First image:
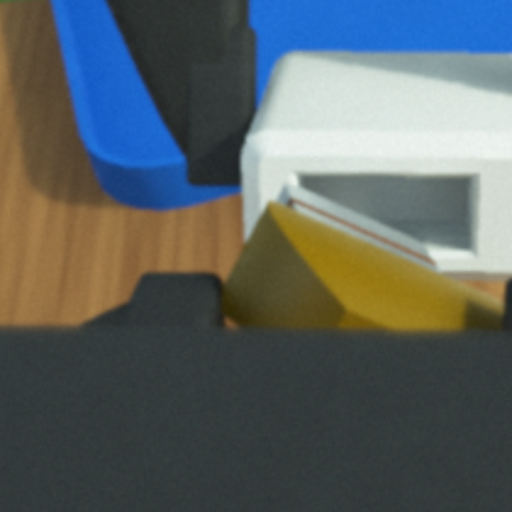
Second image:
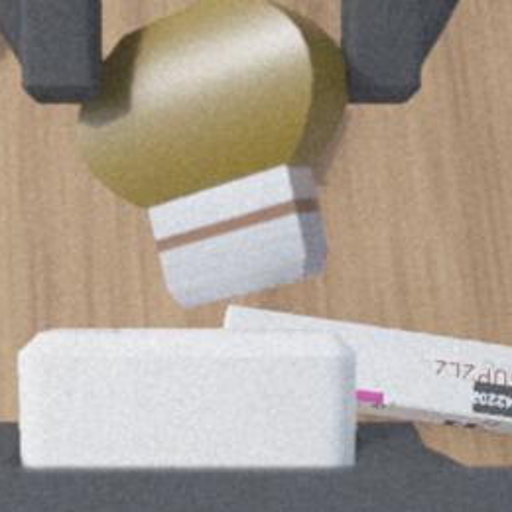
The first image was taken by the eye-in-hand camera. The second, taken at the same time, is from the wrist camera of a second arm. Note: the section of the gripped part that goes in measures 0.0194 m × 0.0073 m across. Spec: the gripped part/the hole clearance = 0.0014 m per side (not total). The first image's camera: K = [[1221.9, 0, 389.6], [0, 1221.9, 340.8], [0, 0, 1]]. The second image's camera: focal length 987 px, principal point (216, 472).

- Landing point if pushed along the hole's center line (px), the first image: (339, 217)
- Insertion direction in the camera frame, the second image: [0.00, 0.98, 0.18]
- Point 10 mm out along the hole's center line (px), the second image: (206, 249)

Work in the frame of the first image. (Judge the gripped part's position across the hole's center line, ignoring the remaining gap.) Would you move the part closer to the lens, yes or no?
Yes

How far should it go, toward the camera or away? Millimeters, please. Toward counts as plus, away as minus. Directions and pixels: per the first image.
+1 mm
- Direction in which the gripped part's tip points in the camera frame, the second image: [0.23, 0.96, 0.16]
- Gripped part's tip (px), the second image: (252, 291)

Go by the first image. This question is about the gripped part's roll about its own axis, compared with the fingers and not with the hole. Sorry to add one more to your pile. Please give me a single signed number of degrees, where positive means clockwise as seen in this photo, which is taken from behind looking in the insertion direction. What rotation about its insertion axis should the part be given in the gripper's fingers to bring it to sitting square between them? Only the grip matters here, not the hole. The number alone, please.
-29.1

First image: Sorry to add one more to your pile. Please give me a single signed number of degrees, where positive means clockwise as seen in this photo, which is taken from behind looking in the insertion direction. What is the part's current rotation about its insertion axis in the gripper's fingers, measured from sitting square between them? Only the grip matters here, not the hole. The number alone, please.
29.1
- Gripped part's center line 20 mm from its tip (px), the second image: (214, 129)

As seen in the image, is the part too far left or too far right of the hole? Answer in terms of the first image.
Too far left

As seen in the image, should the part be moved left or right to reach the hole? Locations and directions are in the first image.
Right
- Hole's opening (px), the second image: (206, 331)
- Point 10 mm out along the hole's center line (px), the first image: (383, 246)

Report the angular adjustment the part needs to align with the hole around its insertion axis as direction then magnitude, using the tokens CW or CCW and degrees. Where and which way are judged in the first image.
CCW 29.0

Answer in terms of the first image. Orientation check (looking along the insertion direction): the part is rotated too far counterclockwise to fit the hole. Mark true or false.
False
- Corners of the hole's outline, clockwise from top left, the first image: (296, 176), (474, 178), (471, 253), (298, 251)
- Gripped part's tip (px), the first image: (337, 231)
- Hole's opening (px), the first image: (385, 215)
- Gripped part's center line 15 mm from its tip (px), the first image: (363, 283)

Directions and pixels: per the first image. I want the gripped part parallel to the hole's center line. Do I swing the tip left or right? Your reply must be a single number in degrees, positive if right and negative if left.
13.6

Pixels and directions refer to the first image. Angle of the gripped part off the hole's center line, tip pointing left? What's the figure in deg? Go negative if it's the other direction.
13.6
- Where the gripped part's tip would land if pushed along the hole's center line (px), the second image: (251, 331)
